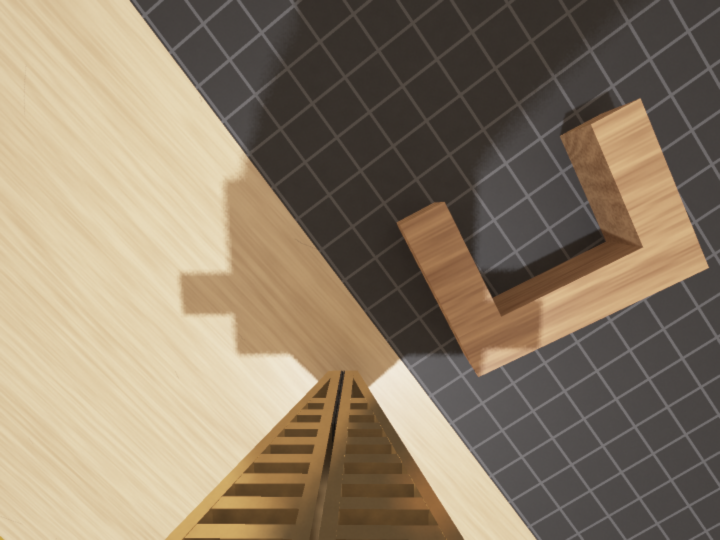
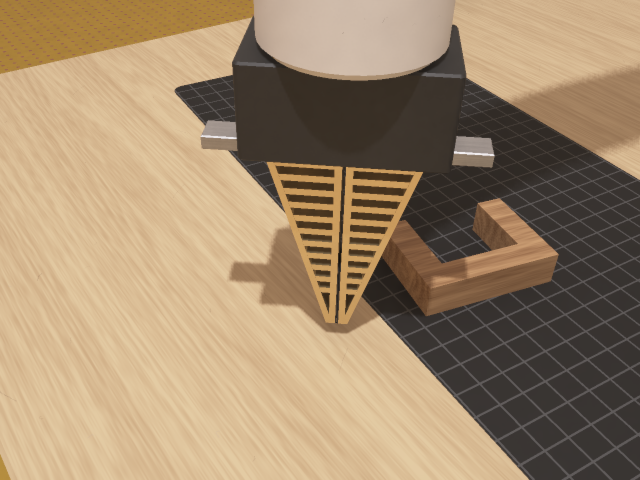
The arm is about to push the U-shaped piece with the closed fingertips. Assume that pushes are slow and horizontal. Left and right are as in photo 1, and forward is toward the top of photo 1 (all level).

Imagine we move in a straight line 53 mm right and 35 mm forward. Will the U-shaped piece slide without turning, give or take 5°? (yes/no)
yes

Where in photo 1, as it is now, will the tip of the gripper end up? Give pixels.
(506, 292)

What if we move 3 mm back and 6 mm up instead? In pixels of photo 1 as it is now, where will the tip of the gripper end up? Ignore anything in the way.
(342, 411)

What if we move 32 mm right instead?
(437, 393)

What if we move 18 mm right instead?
(398, 394)
